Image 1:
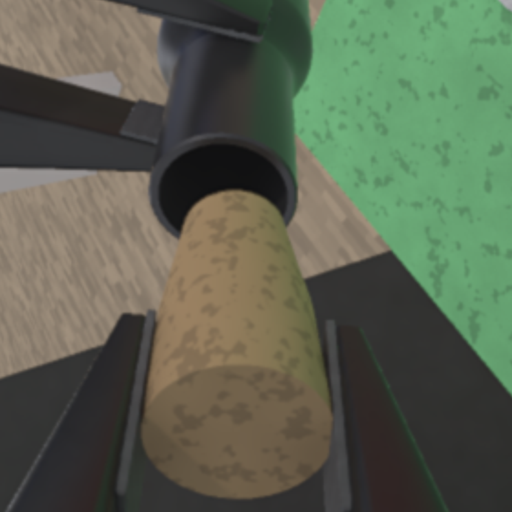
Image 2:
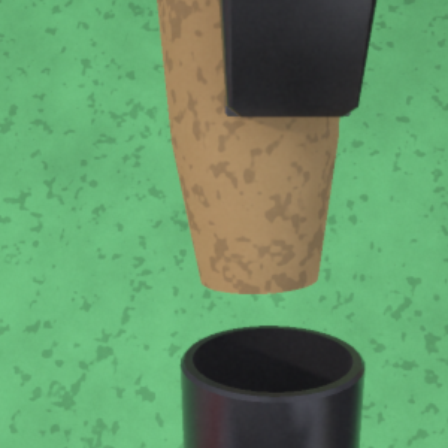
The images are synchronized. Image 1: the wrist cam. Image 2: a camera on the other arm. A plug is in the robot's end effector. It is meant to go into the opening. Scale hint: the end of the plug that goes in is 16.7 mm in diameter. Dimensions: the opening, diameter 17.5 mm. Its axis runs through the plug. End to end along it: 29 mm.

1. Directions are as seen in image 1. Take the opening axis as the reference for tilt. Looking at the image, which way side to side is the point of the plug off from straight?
Left
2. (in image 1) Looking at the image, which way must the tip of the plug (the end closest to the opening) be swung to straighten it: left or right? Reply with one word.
right
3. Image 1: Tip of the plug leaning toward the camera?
No
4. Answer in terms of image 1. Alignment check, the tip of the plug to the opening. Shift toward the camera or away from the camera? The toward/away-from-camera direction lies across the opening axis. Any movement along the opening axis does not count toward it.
away
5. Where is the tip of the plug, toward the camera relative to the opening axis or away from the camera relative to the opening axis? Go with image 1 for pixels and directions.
toward
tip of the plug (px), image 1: [234, 232]
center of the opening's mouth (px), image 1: [222, 197]
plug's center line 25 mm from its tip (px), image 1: [237, 400]
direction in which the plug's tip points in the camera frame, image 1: [0.01, -0.44, 0.90]
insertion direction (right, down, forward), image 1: [0.06, -0.47, 0.88]
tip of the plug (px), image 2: [259, 278]
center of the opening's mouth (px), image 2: [272, 356]
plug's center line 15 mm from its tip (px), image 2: [255, 133]
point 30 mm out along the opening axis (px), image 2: [277, 61]
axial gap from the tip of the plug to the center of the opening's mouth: 8.4 mm
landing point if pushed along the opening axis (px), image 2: [258, 350]
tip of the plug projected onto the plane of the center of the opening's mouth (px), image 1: [236, 190]
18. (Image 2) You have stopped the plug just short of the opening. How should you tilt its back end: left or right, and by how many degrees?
Right, 2°
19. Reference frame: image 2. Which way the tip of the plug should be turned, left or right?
It should be turned to the left.
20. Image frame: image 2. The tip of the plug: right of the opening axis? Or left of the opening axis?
left
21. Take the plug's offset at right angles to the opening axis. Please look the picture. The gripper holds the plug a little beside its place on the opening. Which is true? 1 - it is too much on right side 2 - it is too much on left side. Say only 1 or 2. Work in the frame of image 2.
2
